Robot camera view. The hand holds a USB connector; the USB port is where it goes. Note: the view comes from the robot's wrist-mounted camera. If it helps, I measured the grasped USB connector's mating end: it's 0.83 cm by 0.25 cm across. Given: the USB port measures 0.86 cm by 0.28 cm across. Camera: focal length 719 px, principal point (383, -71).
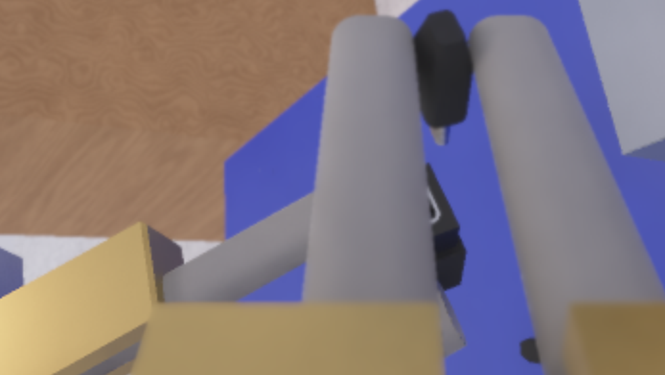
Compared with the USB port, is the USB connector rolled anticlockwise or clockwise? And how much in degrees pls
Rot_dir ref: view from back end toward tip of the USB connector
4 deg clockwise

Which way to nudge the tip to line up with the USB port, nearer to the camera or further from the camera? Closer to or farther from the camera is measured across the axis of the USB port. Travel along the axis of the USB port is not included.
further

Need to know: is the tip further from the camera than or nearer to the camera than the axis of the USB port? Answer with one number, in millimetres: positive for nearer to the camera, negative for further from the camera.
2

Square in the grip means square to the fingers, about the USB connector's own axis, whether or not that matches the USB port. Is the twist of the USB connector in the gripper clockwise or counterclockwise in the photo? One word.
counterclockwise

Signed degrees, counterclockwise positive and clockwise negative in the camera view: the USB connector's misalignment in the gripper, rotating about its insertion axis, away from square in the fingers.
17°

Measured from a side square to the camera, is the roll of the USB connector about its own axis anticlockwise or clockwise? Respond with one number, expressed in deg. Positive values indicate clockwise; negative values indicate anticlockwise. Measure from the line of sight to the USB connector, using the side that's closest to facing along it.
-25
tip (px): (435, 126)
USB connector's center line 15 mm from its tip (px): (441, 71)
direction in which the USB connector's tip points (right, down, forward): [-0.01, 0.77, 0.64]
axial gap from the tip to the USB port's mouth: 28 mm
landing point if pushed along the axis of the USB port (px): (427, 209)
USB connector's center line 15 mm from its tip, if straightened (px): (441, 71)
